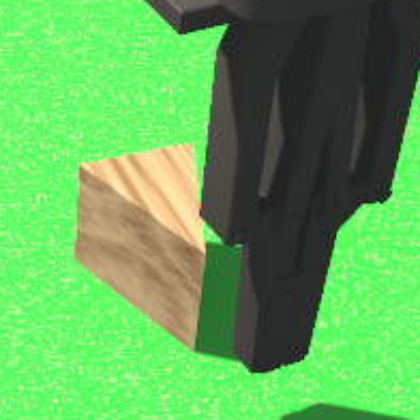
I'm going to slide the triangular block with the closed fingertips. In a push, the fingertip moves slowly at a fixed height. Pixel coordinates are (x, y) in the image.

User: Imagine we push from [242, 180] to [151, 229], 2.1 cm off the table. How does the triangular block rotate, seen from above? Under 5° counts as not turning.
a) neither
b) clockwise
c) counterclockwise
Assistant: c
